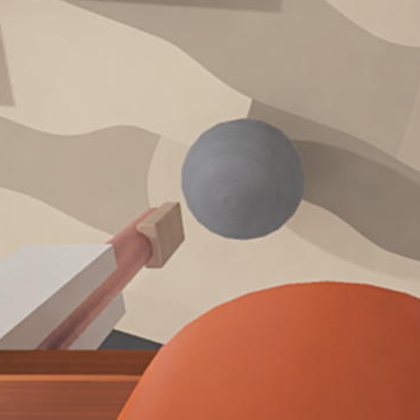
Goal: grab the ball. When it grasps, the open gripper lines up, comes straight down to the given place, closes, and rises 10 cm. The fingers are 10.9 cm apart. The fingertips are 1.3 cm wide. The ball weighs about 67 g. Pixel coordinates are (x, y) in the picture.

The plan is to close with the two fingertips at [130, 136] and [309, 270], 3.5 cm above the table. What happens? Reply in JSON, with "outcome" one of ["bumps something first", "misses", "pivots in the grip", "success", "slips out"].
{"outcome": "success"}
